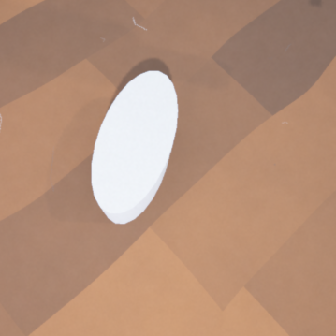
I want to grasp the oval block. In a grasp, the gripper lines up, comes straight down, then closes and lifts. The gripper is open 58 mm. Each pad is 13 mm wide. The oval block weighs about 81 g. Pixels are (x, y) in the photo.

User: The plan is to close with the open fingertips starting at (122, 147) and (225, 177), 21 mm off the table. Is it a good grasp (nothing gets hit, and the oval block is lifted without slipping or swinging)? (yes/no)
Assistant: no
